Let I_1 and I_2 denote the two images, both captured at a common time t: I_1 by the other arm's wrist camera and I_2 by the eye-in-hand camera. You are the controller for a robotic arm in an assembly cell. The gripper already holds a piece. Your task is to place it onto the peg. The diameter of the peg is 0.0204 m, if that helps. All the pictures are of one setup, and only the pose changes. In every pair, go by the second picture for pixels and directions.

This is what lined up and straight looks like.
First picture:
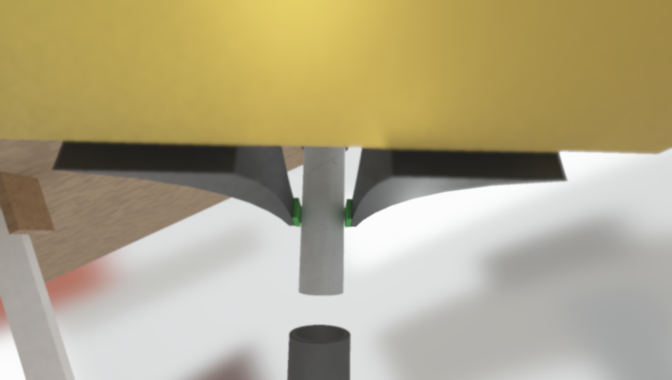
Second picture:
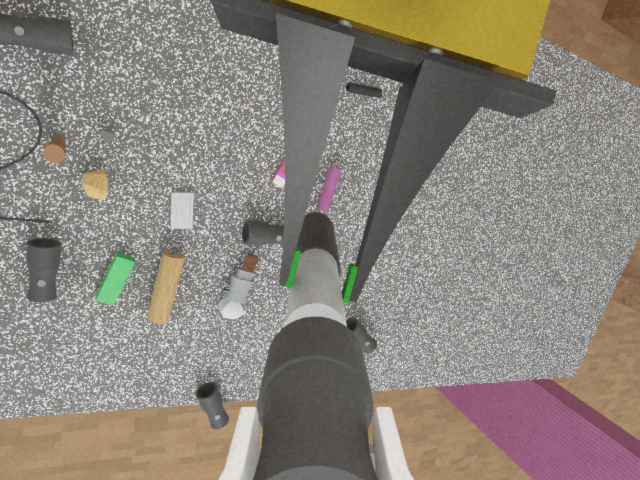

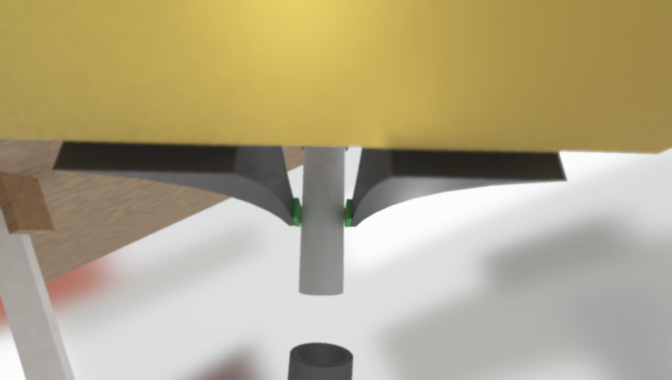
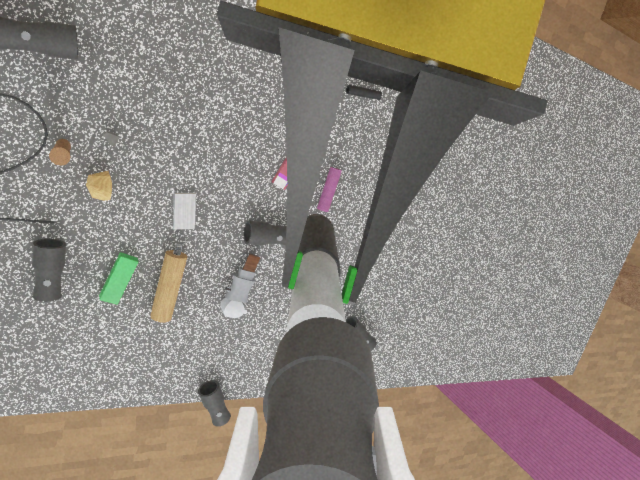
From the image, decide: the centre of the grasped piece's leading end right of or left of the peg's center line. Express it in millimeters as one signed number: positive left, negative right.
-2.0
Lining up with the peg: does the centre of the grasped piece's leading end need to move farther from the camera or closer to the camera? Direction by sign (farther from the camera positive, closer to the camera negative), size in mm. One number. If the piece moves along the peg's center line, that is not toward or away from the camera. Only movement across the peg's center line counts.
2.9
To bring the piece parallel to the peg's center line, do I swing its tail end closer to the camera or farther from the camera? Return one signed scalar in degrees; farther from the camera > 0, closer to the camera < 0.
0.6
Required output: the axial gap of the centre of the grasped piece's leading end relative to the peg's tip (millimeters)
24.5 mm

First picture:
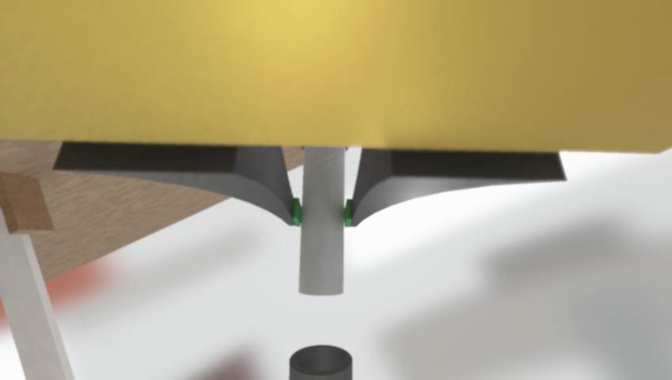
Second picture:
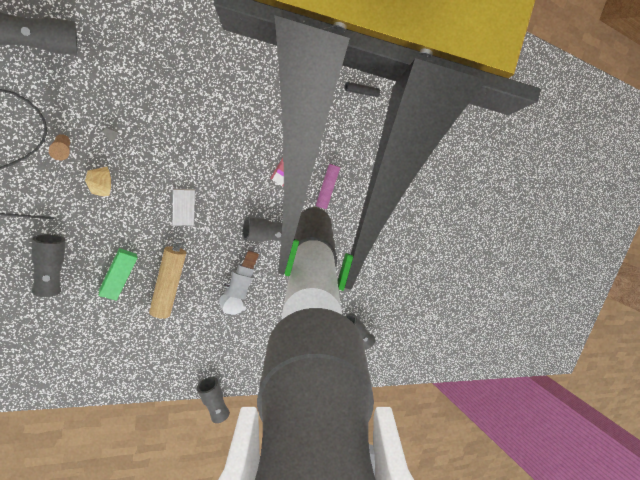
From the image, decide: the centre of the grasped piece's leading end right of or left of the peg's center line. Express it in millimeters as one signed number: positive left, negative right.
-1.2
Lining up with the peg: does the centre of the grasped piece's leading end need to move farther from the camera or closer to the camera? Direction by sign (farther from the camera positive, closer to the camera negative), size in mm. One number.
1.5
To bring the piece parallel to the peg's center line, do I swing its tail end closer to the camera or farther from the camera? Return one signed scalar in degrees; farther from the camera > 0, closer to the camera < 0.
-5.3
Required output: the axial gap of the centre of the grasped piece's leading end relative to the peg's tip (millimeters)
27.1 mm

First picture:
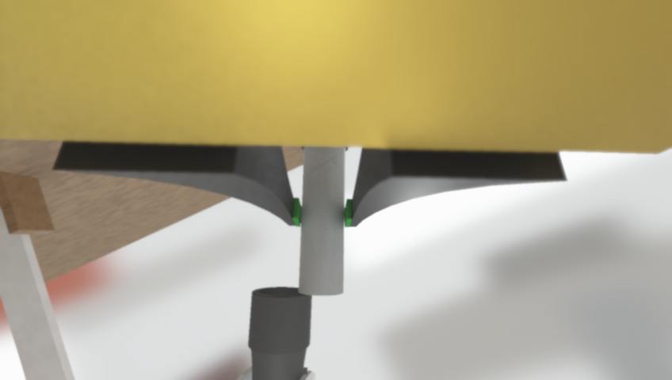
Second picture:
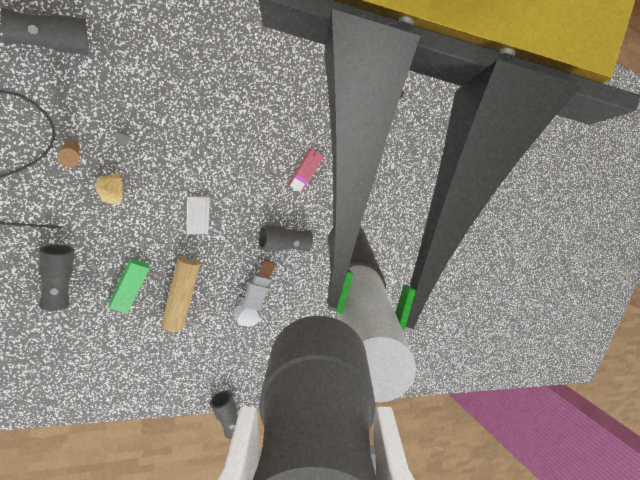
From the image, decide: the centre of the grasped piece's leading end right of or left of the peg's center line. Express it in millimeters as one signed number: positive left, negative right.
16.7
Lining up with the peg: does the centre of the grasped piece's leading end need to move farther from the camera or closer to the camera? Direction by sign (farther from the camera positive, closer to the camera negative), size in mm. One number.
5.5
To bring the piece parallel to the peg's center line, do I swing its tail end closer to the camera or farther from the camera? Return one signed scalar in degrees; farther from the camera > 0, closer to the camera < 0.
-0.2
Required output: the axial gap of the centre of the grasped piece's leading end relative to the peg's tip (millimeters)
0.3 mm

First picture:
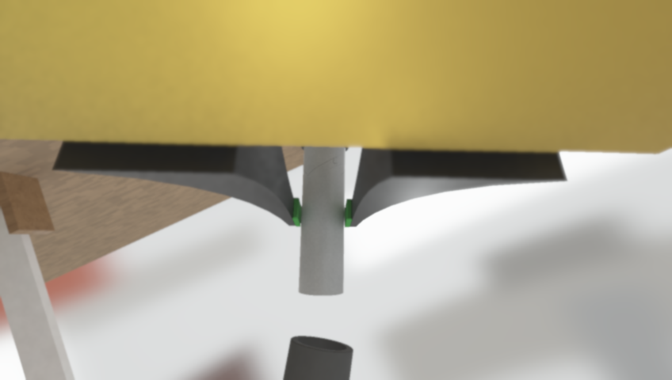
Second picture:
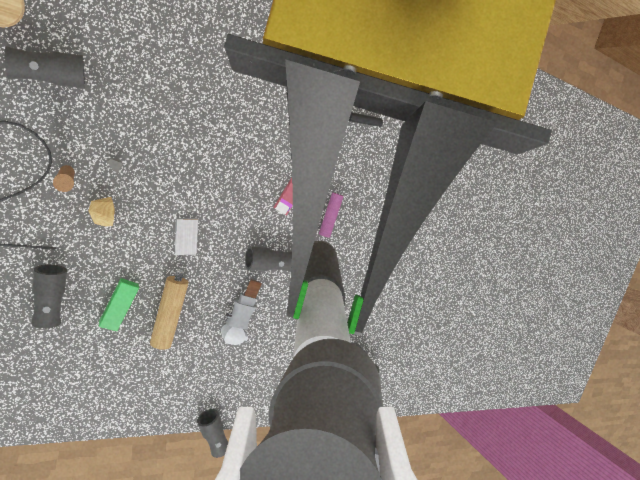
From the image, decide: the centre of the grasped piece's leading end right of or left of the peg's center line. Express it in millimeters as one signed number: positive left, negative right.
-2.4
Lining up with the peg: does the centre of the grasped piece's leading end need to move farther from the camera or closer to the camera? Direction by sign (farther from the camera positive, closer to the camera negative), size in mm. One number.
3.6
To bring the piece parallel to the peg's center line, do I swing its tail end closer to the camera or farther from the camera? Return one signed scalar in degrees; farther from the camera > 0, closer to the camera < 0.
9.8
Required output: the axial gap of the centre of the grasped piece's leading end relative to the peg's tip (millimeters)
20.3 mm

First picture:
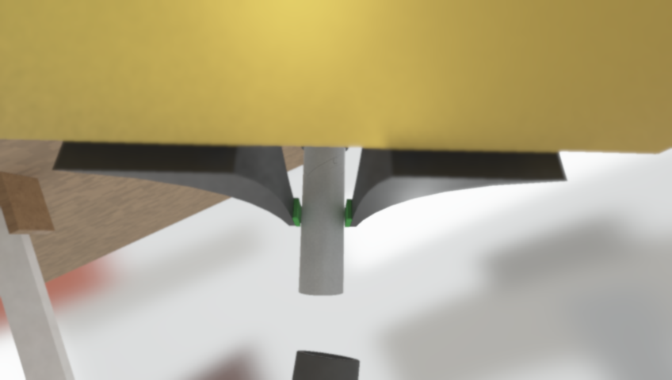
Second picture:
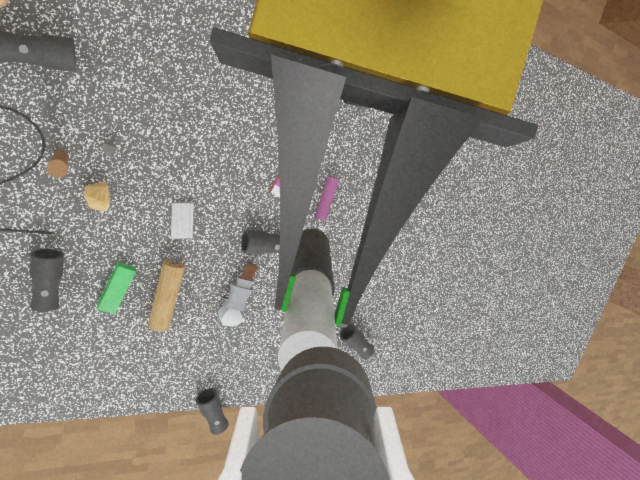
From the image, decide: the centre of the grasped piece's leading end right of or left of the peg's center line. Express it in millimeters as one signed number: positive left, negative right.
-4.7
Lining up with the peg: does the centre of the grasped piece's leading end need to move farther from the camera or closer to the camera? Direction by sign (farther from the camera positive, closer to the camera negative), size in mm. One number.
2.7
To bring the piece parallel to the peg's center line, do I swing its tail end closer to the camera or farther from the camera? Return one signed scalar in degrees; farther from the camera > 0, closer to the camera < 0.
16.5
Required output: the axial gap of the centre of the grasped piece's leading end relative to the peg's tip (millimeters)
25.2 mm
